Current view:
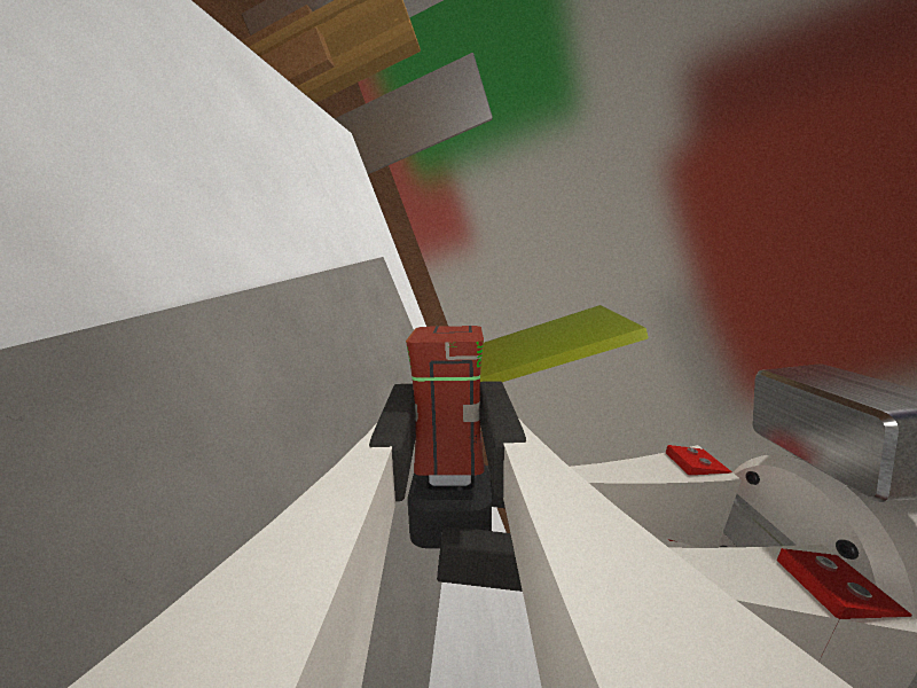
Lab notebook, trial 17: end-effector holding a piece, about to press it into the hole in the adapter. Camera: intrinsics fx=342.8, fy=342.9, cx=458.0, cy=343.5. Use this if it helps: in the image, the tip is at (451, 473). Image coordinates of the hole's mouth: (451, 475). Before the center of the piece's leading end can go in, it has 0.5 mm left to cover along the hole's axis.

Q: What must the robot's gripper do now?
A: It's lined up and straight, so push it straight in.
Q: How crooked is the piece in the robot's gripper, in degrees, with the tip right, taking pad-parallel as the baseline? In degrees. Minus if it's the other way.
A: 0
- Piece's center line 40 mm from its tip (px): (447, 362)
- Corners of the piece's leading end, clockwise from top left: (433, 462), (469, 462), (470, 485), (430, 485)
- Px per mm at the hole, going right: 2.9
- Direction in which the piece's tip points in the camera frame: [0.02, 0.97, 0.23]
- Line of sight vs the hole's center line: 56°
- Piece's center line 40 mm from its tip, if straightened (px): (447, 362)
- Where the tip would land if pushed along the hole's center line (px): (451, 474)
